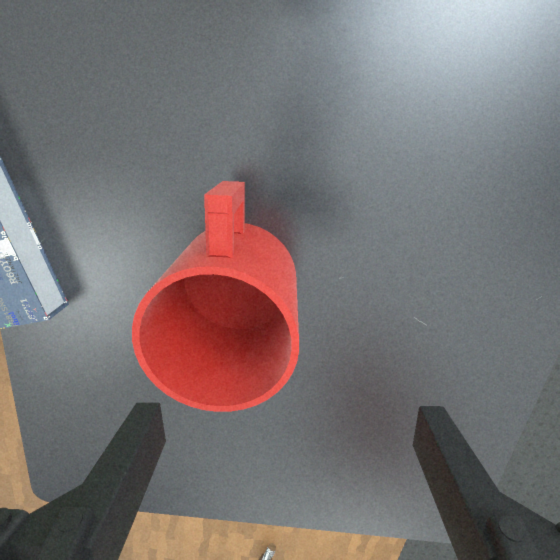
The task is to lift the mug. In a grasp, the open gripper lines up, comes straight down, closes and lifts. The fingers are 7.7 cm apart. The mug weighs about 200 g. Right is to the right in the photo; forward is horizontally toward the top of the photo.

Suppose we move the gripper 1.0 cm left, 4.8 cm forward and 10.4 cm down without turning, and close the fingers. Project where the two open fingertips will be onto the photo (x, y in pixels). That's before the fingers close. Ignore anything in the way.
(197, 205) and (345, 205)

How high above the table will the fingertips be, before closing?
3.5 cm

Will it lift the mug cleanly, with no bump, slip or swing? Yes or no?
Yes

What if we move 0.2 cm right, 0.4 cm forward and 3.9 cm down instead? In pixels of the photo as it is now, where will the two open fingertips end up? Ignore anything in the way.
(197, 345) and (390, 346)

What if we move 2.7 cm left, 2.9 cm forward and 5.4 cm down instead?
(130, 272) and (316, 273)
